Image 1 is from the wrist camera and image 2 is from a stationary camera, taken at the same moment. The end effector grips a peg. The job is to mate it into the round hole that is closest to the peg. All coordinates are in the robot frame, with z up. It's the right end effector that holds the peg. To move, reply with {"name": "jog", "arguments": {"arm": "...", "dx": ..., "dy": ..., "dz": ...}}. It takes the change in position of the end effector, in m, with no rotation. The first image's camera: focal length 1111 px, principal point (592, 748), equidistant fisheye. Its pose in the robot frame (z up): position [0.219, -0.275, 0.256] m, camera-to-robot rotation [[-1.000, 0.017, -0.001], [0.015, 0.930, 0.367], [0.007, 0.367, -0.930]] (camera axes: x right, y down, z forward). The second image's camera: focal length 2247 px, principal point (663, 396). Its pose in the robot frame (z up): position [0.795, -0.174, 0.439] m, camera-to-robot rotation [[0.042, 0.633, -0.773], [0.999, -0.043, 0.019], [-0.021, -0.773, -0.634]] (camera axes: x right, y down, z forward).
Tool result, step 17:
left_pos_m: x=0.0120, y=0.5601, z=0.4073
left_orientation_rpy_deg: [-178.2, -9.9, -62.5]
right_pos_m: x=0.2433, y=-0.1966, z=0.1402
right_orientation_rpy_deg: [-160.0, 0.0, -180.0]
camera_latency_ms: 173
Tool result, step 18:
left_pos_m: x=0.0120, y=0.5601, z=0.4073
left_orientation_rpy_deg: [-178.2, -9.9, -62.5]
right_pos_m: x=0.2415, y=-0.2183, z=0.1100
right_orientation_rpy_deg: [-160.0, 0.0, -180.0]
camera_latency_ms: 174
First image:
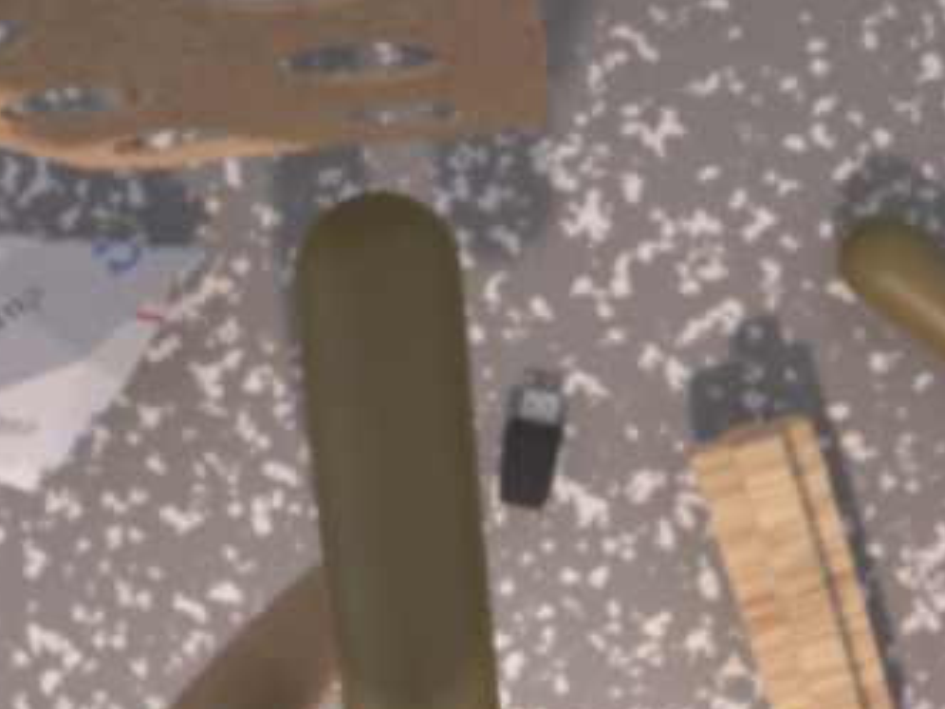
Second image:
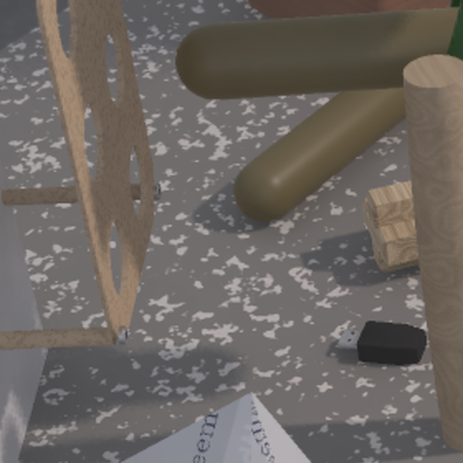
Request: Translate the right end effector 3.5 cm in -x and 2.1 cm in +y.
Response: {"name": "jog", "arguments": {"arm": "right", "dx": -0.0350, "dy": 0.0210, "dz": 0.0000}}
